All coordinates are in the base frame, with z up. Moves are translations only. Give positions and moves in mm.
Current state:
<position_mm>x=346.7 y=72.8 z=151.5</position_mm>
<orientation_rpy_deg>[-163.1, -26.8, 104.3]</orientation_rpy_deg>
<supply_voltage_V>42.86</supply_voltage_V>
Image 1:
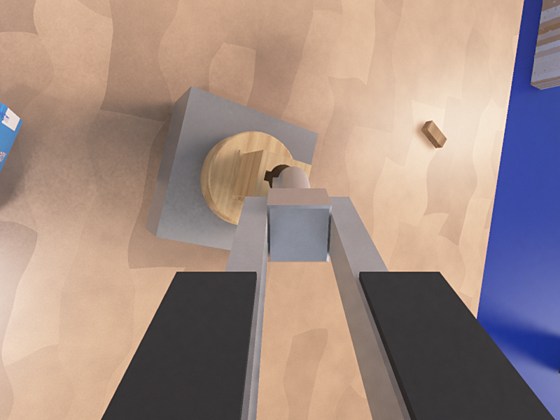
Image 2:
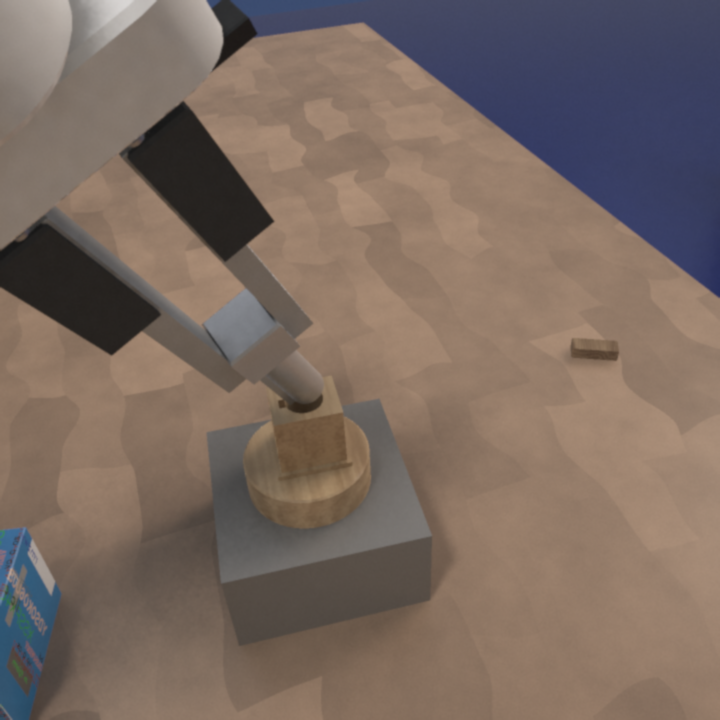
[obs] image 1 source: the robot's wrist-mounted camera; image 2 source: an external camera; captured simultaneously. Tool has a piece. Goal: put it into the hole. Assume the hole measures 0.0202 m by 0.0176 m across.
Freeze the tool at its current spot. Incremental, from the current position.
x=0.0 y=0.0 z=0.0
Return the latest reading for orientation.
[-163.1, -26.8, 104.3]
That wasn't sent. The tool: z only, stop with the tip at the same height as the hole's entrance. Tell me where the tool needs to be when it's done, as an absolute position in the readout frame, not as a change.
x=346.7 y=72.8 z=144.1
